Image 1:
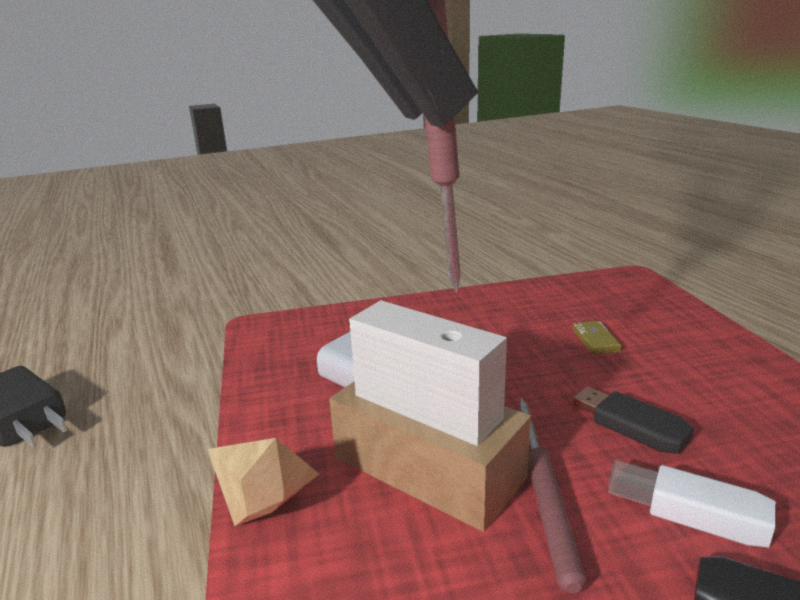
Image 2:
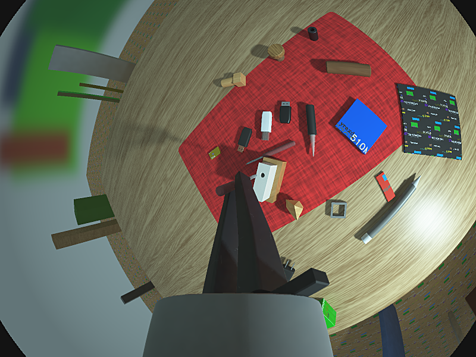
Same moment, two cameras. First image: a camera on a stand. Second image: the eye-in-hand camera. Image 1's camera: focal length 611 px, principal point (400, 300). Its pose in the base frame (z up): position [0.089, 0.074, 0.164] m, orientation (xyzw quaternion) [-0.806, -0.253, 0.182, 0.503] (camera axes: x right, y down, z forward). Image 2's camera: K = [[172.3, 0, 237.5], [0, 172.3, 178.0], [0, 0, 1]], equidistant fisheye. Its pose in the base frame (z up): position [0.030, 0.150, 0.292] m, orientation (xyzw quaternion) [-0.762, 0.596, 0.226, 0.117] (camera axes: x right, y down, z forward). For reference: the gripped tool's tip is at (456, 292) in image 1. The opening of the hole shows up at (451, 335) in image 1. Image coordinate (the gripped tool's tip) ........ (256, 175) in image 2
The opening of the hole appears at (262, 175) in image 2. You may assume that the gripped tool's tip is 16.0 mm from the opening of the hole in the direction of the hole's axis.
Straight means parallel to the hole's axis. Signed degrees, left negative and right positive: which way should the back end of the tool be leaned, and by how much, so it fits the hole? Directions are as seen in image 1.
+4.8°
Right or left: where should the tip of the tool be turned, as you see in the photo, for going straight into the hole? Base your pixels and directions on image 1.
left
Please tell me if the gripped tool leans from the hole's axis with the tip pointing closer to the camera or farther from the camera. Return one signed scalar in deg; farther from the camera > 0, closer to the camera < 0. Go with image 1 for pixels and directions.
2.9
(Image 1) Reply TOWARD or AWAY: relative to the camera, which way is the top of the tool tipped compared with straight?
TOWARD
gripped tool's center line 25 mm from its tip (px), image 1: (449, 222)
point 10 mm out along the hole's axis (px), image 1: (451, 309)
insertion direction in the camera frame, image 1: [0.04, 0.90, 0.43]
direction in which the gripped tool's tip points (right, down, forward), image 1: [0.13, 0.88, 0.46]
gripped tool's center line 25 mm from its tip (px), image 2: (250, 177)
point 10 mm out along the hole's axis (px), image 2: (259, 175)
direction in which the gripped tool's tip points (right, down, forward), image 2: [0.42, -0.16, 0.90]
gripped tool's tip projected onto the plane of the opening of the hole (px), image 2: (261, 174)
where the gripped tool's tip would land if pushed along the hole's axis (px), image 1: (456, 334)
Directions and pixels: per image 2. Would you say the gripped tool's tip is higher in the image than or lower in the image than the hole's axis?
higher
